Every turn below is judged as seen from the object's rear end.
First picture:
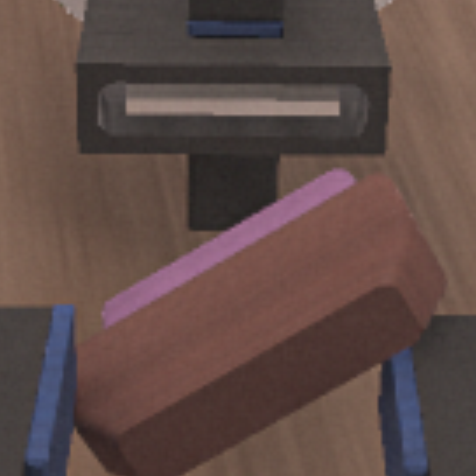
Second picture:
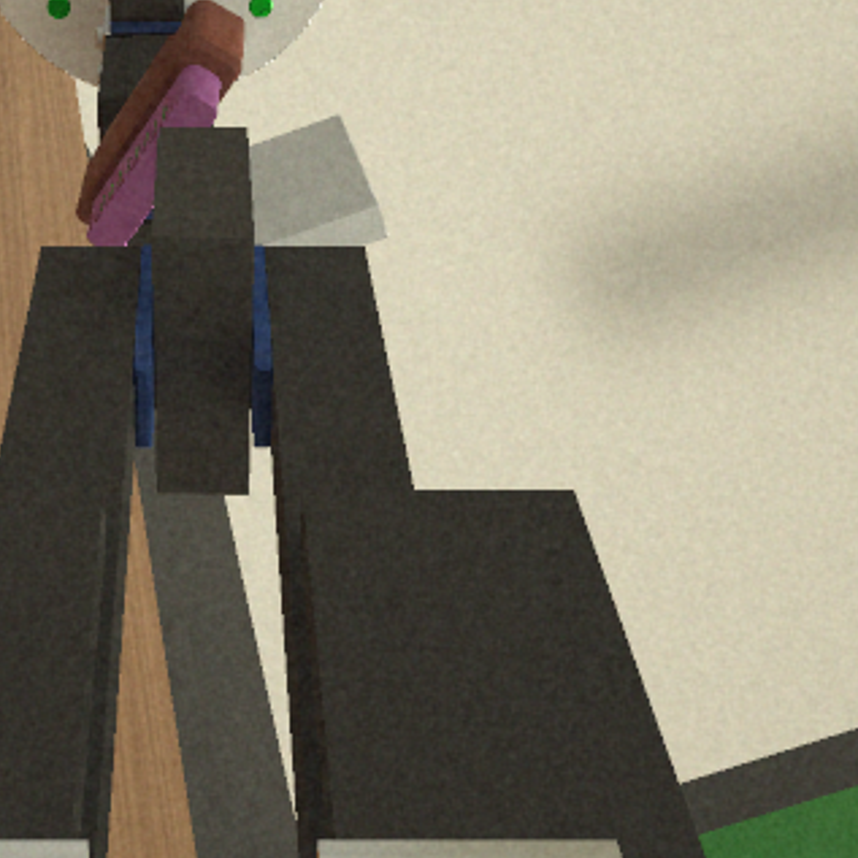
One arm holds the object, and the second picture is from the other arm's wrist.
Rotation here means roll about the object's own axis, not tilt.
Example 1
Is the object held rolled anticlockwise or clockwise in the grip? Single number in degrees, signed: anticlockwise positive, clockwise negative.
31
